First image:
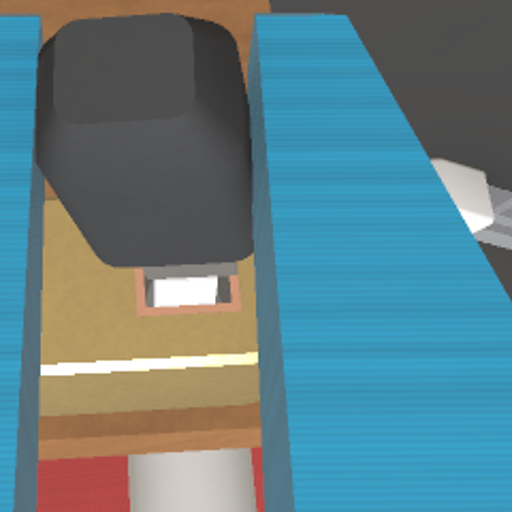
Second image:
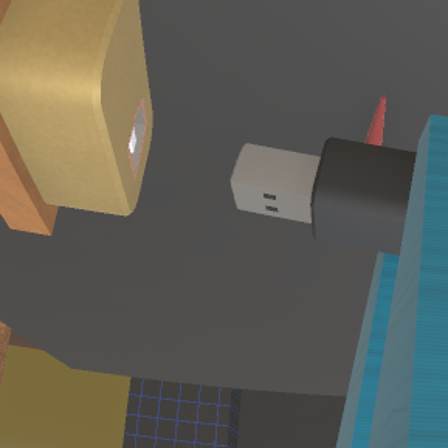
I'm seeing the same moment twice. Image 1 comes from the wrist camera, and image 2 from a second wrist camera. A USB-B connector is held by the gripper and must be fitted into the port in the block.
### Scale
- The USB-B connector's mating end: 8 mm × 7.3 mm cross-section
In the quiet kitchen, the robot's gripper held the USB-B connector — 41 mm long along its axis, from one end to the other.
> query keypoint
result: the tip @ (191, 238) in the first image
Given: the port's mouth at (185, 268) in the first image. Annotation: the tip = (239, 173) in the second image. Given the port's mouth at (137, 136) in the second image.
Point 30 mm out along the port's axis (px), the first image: (196, 127)
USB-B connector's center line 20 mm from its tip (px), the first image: (164, 169)
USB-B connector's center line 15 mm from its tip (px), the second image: (340, 192)
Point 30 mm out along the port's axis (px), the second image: (334, 164)
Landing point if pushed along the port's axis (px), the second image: (132, 158)
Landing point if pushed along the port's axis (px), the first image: (186, 304)

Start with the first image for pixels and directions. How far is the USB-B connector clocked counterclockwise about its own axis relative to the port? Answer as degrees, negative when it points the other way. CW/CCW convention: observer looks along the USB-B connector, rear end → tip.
-2.9

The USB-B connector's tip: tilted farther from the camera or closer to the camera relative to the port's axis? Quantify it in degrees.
8.9 degrees farther

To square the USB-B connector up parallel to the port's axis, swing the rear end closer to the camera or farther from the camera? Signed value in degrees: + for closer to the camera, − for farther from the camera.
-8.9

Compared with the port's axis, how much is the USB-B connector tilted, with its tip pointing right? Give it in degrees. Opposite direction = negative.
7.4

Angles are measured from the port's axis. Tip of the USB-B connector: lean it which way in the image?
Left

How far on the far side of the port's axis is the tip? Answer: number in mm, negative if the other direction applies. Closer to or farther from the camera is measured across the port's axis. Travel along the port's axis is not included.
-3.8

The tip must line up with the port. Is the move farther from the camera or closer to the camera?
Farther

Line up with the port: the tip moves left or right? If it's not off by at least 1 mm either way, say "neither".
neither

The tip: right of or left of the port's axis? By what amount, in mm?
0.3 mm right

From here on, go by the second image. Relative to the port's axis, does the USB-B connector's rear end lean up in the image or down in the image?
Down

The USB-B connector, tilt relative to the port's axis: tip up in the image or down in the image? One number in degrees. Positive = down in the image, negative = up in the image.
-2.8
